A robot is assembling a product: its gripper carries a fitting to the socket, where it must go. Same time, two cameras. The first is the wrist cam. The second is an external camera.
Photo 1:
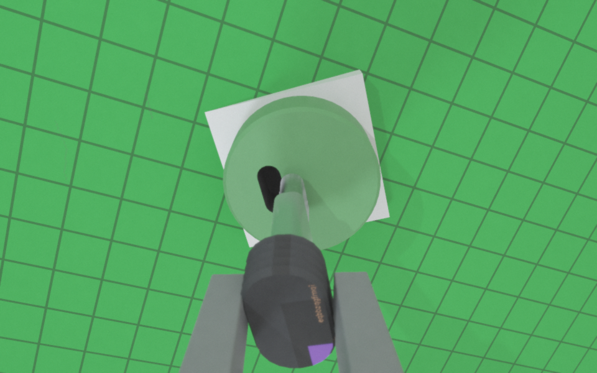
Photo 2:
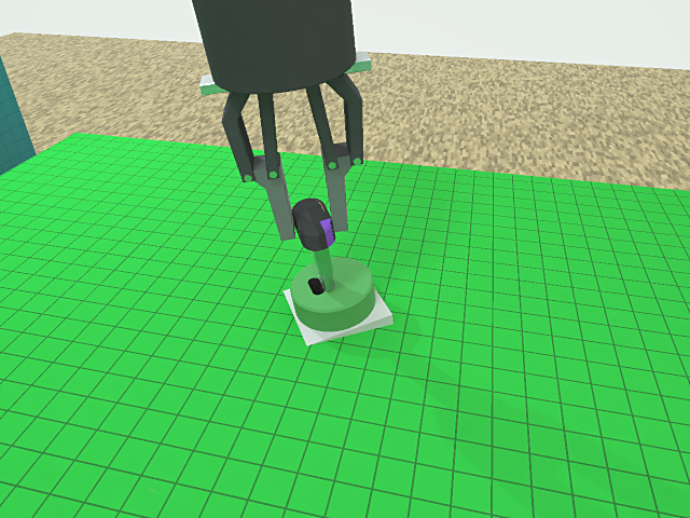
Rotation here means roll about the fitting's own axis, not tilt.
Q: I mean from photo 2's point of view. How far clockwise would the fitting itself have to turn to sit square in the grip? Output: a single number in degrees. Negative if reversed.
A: 11
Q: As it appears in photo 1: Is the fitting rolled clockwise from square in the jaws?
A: No
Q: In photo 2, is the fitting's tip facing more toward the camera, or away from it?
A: Away
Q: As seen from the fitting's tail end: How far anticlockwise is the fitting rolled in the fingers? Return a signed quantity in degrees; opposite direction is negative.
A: 11
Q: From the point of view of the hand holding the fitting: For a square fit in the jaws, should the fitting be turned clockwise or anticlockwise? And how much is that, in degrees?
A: Clockwise, 11°
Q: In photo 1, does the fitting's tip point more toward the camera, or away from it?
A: Away
